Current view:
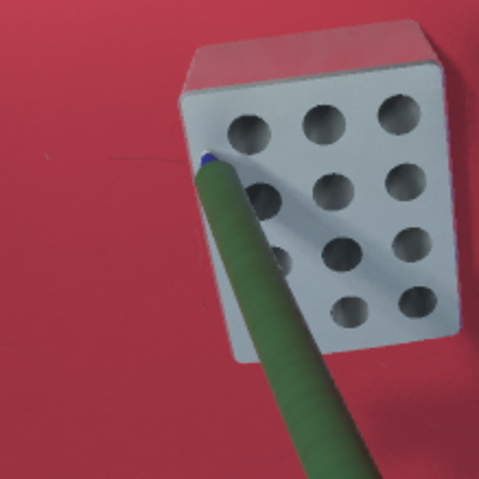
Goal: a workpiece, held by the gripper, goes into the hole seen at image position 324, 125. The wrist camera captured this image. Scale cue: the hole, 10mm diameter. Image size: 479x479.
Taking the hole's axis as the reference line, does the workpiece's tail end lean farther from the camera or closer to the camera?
Farther
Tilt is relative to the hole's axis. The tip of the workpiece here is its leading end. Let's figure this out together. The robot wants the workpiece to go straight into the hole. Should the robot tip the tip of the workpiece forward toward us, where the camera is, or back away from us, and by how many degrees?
Back away from us, 4 degrees.
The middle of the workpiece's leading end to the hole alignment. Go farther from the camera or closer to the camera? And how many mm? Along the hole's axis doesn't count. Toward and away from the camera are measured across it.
Closer, 8 mm
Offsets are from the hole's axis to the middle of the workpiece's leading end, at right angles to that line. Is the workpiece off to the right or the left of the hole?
It's off to the left.
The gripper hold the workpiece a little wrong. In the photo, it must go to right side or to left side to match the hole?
Right side
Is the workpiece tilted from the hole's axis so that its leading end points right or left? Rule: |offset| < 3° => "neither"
Left
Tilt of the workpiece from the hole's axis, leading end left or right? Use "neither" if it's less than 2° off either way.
Left
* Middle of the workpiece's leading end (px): (205, 151)
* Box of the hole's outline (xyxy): [302, 104, 346, 145]
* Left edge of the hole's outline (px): (302, 123)
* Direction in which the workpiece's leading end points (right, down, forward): [-0.35, -0.38, 0.86]
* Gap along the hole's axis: 2 mm
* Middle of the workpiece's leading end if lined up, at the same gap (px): (324, 127)
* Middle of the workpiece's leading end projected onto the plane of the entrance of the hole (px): (205, 149)
